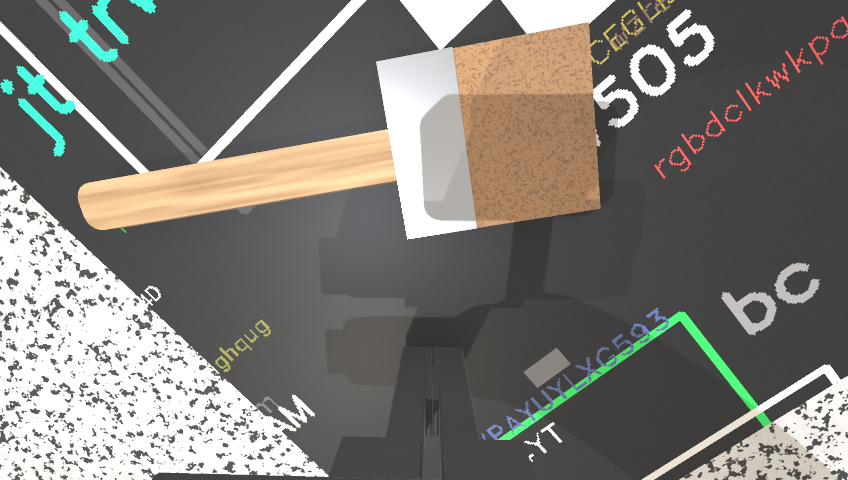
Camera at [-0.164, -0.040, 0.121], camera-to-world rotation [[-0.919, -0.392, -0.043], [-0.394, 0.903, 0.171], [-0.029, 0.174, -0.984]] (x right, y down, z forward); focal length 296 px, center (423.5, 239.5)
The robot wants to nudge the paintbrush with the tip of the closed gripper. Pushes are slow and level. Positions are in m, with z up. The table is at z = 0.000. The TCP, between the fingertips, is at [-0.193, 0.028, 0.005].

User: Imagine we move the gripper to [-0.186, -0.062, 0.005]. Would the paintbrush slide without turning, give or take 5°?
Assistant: No.
